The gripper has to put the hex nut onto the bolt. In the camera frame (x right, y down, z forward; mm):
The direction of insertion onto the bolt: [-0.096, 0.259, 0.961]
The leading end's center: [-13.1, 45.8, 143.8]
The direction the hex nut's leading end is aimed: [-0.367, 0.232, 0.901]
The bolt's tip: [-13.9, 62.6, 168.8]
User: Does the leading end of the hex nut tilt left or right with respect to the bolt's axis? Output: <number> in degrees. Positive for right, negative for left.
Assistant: -16.0
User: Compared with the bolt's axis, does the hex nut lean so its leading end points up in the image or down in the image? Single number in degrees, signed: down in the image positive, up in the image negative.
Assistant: -0.6
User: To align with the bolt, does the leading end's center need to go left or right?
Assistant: Right
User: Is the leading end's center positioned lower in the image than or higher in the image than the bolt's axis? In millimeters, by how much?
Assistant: Higher, 9.7 mm
